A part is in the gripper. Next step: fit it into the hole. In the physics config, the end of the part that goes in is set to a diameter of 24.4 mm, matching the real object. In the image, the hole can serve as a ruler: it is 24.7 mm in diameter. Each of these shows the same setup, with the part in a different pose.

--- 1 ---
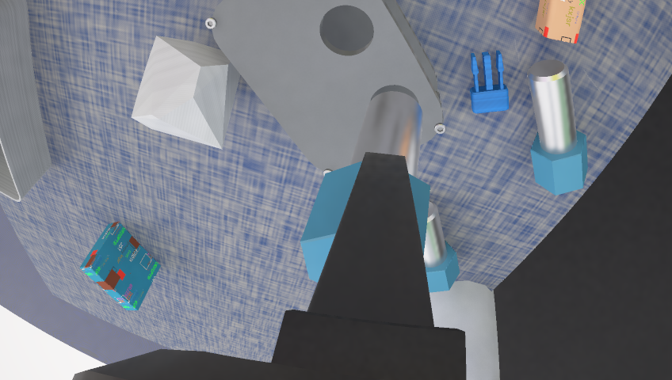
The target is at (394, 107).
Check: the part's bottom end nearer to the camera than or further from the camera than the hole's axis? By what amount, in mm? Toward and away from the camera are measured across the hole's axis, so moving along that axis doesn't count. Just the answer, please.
nearer, 9.4 mm

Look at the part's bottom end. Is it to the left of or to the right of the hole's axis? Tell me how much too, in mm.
right, 0.5 mm
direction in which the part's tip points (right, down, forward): [0.23, -0.70, 0.67]

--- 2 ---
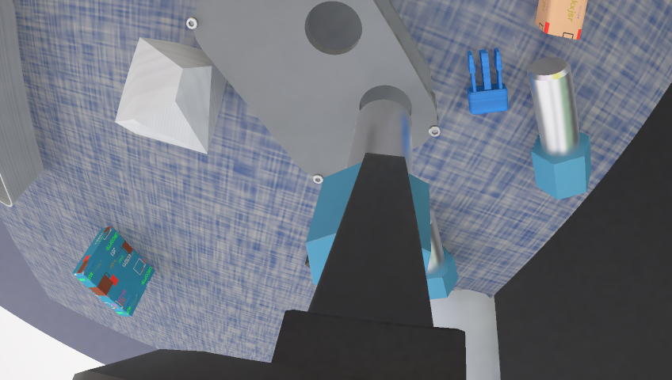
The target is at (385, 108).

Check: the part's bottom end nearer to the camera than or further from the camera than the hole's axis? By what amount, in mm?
0.0 mm

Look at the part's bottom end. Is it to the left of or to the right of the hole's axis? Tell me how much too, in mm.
0.0 mm
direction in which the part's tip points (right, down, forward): [0.16, -0.66, 0.73]

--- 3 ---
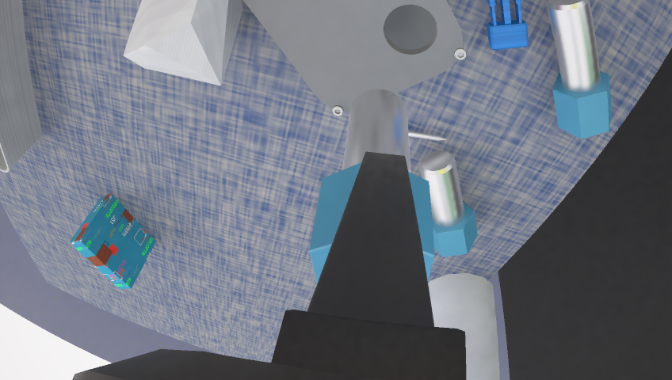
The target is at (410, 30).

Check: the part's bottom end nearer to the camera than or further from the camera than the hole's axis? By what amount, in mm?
further, 28.3 mm

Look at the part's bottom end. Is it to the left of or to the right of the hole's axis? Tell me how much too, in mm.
left, 12.9 mm
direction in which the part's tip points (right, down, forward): [0.10, -0.72, 0.68]

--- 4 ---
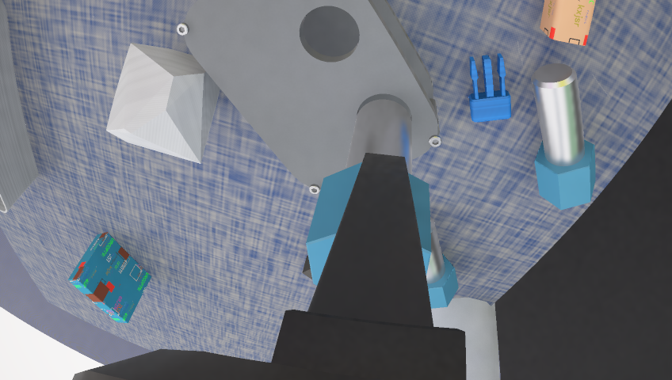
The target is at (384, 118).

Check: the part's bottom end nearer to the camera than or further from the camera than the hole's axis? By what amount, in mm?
0.0 mm

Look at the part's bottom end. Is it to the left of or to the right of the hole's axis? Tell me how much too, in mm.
0.0 mm
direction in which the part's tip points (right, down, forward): [0.15, -0.66, 0.73]

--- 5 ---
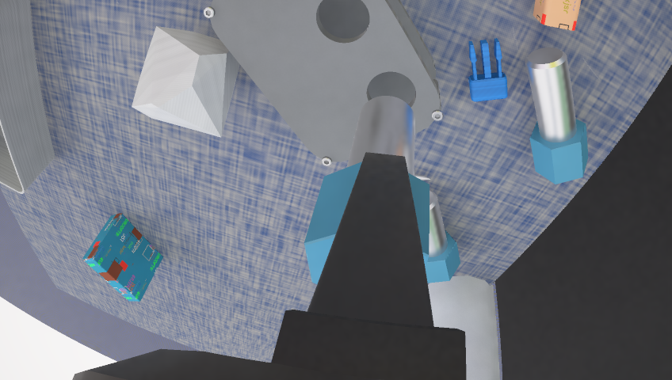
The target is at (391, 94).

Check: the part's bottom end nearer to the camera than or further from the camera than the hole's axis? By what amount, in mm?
nearer, 1.7 mm

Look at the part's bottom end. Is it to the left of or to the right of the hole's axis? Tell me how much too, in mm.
left, 0.7 mm
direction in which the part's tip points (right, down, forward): [0.18, -0.68, 0.71]

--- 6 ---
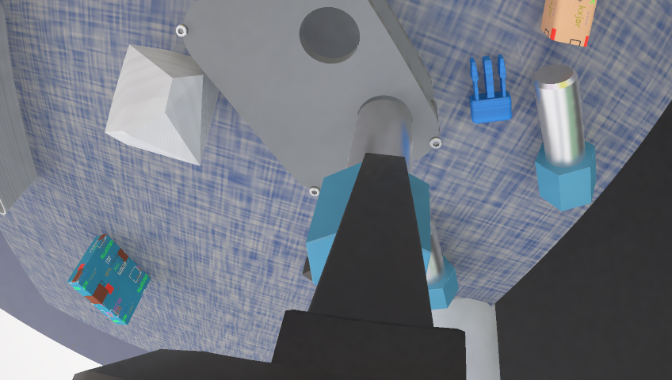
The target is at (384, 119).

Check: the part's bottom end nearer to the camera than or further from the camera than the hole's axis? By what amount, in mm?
nearer, 0.1 mm

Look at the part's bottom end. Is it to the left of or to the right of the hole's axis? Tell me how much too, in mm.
left, 0.1 mm
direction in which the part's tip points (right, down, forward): [0.16, -0.66, 0.73]

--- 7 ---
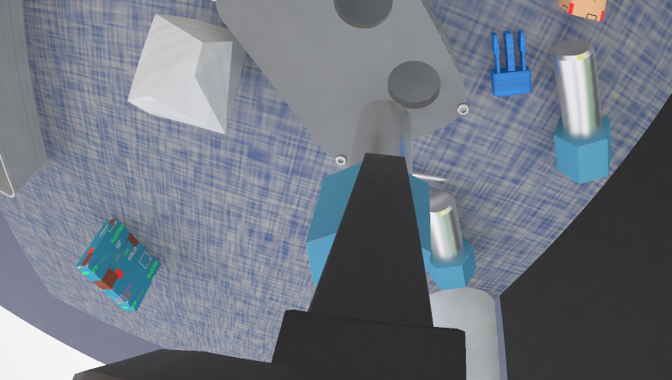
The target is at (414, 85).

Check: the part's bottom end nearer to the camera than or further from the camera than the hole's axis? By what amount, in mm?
further, 11.3 mm

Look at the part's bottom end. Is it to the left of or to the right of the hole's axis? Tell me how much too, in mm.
left, 12.8 mm
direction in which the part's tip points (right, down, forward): [0.16, -0.66, 0.73]

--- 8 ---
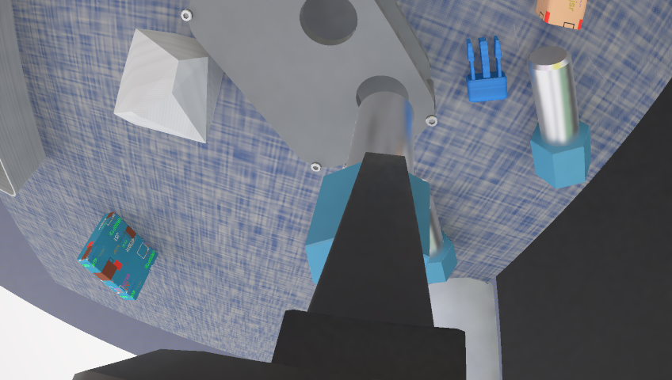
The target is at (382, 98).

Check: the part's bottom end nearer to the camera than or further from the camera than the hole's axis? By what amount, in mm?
nearer, 1.1 mm

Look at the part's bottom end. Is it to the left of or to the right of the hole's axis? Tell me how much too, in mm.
right, 2.6 mm
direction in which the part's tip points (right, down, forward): [0.16, -0.71, 0.69]
